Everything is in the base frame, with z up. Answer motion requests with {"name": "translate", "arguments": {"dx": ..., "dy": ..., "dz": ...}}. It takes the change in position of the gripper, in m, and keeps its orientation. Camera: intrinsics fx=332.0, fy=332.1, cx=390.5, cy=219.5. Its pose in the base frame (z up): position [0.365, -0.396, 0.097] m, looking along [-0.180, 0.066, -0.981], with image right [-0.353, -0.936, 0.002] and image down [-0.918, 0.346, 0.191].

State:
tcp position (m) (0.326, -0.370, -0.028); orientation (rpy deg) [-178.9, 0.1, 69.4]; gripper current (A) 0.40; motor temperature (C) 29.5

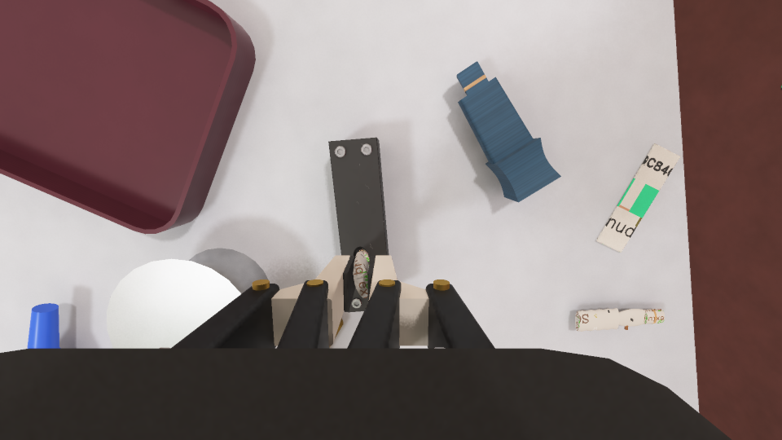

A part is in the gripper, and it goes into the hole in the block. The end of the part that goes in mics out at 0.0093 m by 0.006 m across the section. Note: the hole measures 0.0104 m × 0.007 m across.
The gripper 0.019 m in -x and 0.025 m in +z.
{"name": "translate", "arguments": {"dx": -0.019, "dy": 0.000, "dz": 0.025}}
